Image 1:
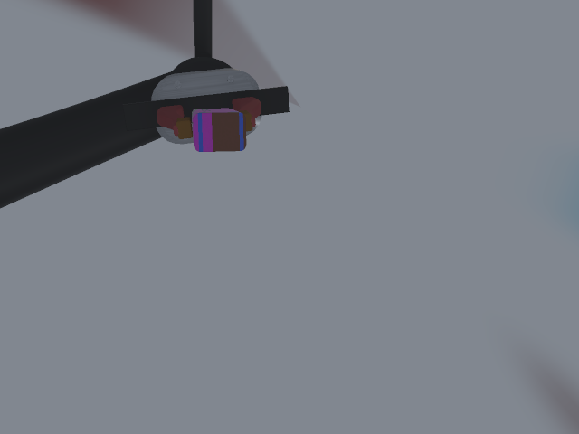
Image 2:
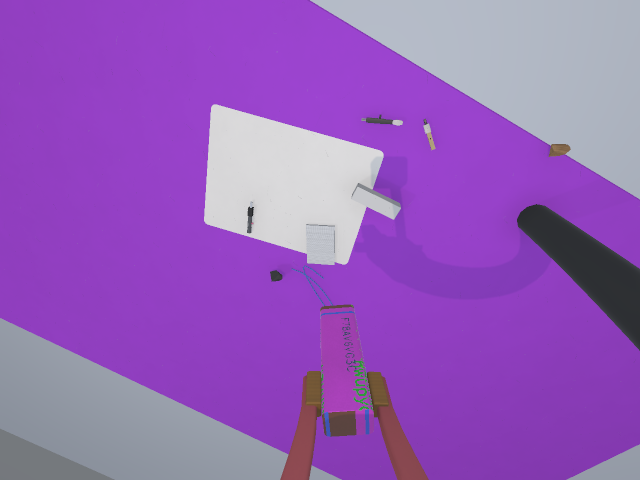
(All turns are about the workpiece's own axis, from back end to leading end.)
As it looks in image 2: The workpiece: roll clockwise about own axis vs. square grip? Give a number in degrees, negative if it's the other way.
-6
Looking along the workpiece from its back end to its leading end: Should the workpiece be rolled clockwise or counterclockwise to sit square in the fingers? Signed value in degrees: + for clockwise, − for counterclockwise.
6
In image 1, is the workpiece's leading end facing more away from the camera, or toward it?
toward
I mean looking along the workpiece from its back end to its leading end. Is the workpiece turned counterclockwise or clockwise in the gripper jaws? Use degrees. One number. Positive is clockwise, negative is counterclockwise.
-6
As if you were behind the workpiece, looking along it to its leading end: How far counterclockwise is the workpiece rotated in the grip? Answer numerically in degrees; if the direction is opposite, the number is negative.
6
